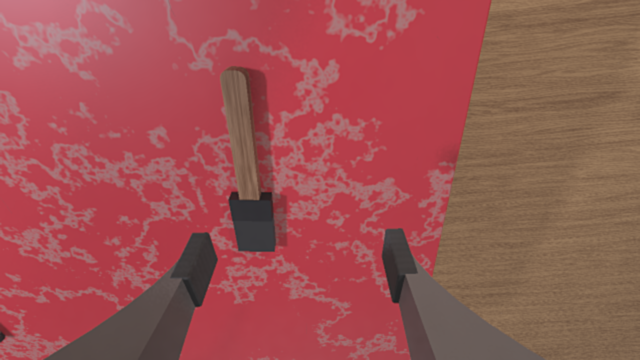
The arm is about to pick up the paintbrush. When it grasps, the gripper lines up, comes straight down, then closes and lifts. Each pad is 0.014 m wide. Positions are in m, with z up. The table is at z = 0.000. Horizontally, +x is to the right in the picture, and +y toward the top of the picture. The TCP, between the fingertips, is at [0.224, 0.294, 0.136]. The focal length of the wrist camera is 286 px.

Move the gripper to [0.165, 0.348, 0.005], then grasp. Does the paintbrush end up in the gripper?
No

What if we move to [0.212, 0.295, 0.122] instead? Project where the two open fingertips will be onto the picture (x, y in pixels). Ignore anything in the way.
[197, 221] and [351, 218]

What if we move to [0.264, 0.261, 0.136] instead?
[312, 293] and [457, 290]
